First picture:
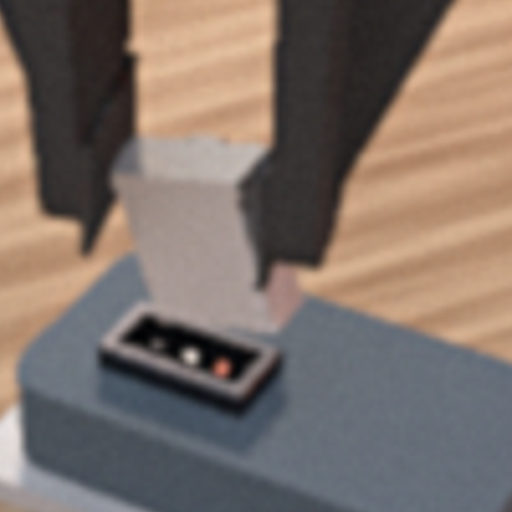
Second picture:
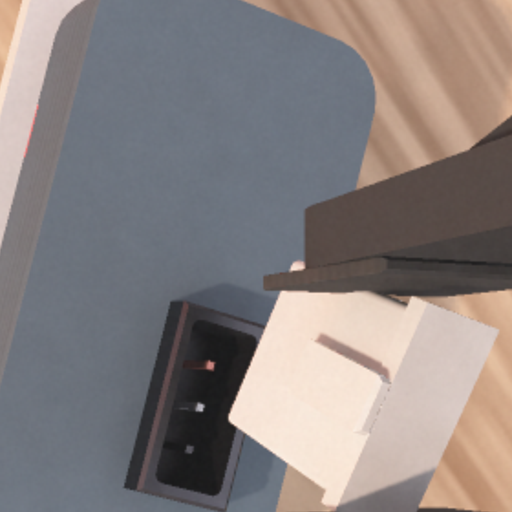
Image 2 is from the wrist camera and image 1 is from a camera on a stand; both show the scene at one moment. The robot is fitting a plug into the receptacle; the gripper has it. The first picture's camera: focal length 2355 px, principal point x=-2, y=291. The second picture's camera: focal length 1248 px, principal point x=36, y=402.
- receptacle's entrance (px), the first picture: x=189, y=346
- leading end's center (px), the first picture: x=230, y=310
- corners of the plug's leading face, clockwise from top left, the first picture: x=187, y=285, x=306, y=299, x=276, y=336, x=156, y=320
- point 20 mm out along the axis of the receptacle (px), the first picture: x=189, y=200
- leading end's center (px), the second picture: x=288, y=350
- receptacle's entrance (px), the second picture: x=207, y=408
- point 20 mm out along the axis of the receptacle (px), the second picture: x=319, y=421
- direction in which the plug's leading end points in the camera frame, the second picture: [-0.31, -0.31, 0.90]
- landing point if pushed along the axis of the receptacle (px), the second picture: x=241, y=349
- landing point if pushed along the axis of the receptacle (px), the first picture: x=230, y=374

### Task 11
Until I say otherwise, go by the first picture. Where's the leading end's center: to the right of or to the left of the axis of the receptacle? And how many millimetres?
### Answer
right, 4.5 mm

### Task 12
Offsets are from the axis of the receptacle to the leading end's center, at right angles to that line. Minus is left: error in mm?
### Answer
4.5 mm

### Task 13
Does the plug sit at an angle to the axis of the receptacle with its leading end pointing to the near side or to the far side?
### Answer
near side

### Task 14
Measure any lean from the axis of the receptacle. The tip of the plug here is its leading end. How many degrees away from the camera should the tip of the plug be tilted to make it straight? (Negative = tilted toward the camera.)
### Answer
3.7°

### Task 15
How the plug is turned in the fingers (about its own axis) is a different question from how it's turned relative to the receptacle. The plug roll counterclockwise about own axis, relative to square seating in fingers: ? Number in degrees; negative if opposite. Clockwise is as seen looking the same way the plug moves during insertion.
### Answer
-15.7

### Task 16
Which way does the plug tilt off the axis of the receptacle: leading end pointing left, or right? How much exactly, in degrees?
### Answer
right, 14.9°

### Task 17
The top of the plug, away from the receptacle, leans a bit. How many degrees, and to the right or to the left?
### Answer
14.9° to the left

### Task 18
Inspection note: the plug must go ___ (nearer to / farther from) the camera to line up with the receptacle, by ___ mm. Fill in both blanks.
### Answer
Farther from, 4.9 mm

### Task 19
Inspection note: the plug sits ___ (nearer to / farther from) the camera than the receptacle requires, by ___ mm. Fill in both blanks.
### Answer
Nearer to, 4.9 mm
